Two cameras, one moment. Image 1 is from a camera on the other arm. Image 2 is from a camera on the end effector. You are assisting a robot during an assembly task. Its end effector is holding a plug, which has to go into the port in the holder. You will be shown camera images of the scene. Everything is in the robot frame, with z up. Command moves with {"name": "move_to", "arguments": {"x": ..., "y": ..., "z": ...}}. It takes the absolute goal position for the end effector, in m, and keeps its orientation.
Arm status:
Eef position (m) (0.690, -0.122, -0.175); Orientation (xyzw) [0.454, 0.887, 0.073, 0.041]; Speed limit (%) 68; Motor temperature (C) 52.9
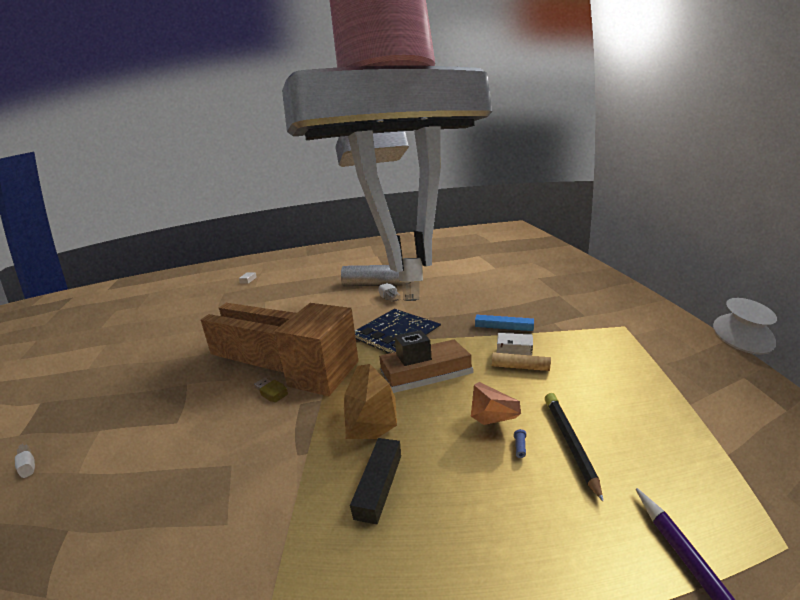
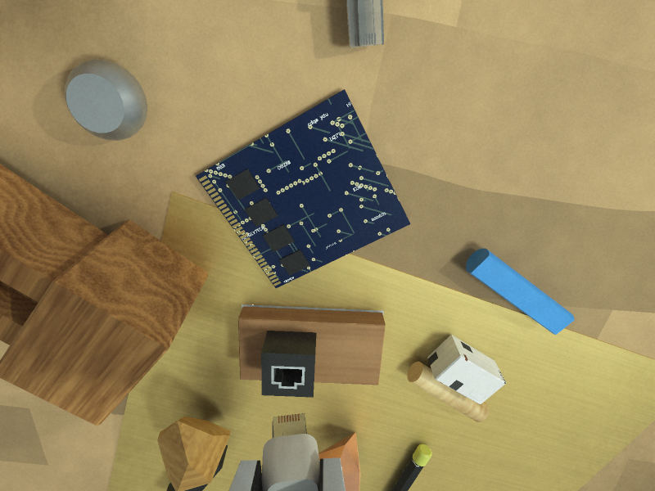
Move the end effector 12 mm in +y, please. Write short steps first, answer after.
Now at (0.690, -0.122, -0.175)
Move by (0.000, 0.012, 0.000)
x: 0.690 + 0.000 = 0.690
y: -0.122 + 0.012 = -0.110
z: -0.175 + 0.000 = -0.175
=> {"name": "move_to", "arguments": {"x": 0.690, "y": -0.110, "z": -0.175}}
